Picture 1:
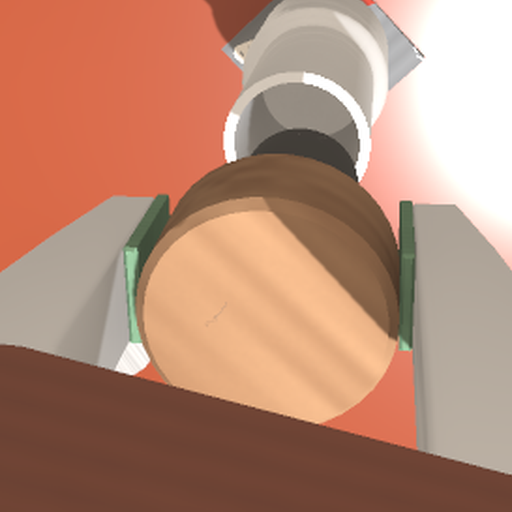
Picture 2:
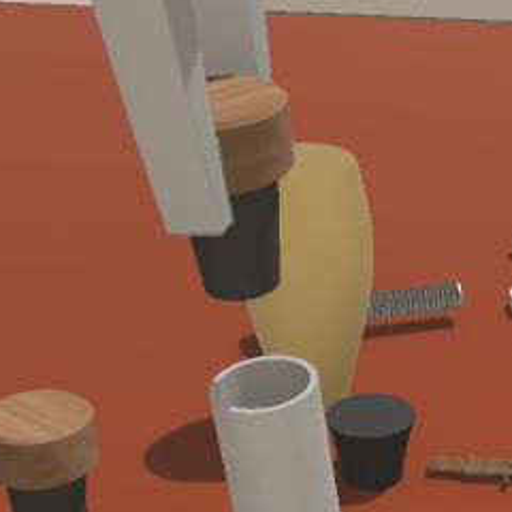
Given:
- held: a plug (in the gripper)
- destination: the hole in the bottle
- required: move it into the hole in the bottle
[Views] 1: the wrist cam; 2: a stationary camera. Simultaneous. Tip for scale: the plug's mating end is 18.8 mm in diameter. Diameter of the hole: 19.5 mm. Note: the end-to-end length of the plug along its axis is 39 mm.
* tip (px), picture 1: (301,183)
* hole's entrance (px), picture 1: (296,144)
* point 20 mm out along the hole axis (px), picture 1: (284,186)
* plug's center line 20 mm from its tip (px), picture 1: (285,245)
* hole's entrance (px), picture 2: (263,383)
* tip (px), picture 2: (242,282)
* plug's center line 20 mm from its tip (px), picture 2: (229,191)
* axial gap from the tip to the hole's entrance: 22.3 mm
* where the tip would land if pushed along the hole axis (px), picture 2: (260,377)
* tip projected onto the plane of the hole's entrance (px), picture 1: (313,136)
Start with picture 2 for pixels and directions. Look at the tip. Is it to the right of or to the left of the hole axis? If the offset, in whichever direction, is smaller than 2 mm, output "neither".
neither
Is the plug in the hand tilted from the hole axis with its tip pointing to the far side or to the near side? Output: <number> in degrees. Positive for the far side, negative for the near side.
1
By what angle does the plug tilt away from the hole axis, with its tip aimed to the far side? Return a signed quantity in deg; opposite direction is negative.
1
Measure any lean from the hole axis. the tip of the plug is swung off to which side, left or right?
left
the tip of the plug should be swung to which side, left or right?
right
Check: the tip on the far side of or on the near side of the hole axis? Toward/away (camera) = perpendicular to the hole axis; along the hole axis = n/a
far side
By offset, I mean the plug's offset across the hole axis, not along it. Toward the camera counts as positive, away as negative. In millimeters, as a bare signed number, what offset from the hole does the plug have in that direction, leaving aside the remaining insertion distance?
-2.8
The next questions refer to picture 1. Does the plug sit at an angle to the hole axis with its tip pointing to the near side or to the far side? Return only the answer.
near side
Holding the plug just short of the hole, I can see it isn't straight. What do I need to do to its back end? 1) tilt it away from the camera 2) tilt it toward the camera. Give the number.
2
